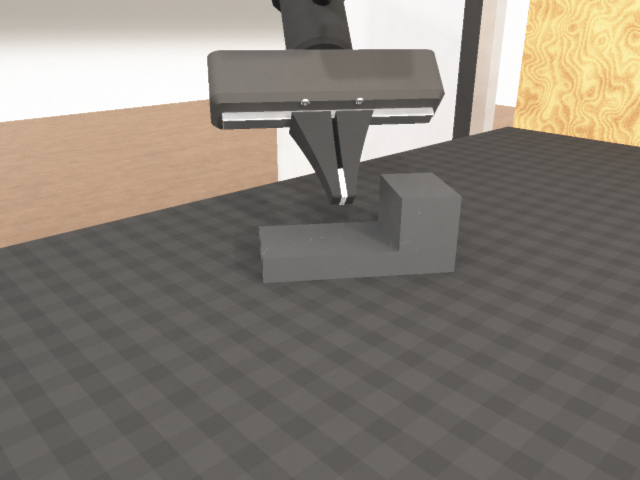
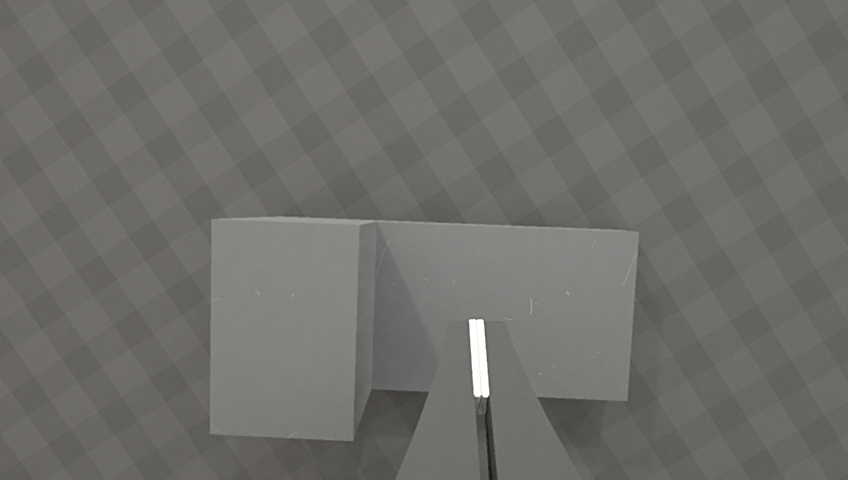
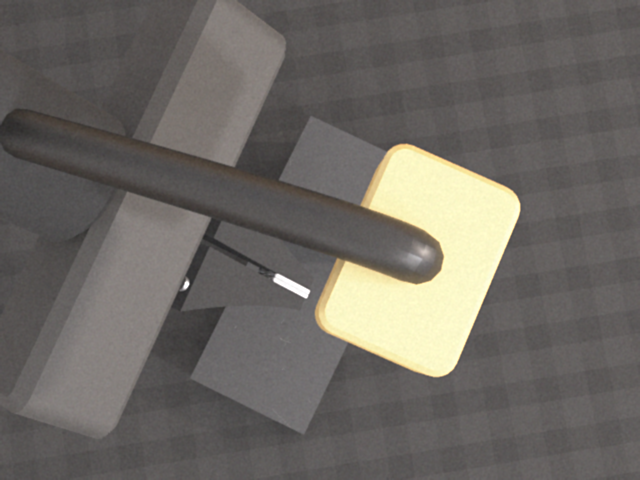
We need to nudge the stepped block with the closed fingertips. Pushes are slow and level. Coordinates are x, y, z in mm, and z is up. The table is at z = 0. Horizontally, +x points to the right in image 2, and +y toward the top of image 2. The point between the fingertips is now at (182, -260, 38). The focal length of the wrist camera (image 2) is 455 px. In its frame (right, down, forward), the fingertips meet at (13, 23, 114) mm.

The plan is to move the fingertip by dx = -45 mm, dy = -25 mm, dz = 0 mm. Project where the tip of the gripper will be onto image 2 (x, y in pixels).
(298, 424)

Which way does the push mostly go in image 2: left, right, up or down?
left

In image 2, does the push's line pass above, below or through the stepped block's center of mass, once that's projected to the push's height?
Below it

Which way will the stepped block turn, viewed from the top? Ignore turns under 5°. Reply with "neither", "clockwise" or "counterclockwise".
clockwise

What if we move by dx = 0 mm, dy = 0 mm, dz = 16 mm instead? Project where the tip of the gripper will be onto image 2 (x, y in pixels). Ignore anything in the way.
(481, 350)

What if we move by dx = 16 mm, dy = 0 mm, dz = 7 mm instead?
(544, 338)

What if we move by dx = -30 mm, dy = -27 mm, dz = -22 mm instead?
(369, 399)
